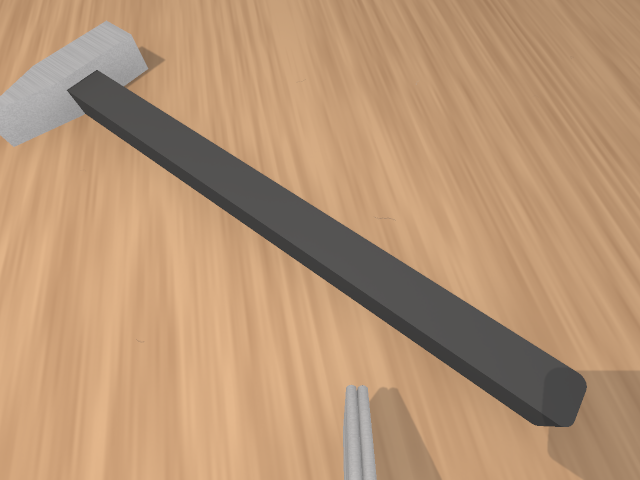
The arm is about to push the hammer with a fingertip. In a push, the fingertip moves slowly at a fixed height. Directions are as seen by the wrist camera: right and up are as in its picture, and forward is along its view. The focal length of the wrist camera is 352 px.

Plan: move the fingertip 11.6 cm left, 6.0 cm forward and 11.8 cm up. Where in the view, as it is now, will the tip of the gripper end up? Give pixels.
(107, 110)

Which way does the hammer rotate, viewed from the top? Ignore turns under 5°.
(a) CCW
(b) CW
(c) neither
a
